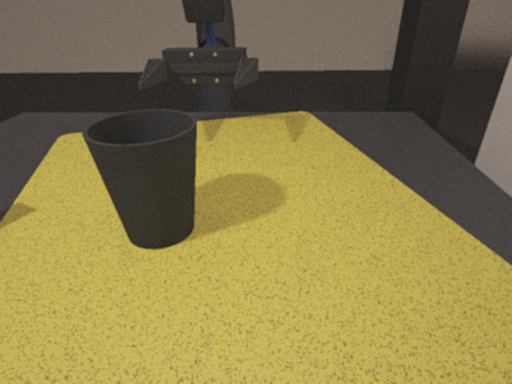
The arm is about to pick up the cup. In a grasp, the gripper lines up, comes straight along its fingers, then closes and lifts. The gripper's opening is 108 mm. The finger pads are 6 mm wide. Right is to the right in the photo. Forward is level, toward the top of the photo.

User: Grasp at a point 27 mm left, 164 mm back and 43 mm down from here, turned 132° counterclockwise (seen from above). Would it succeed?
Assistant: No.
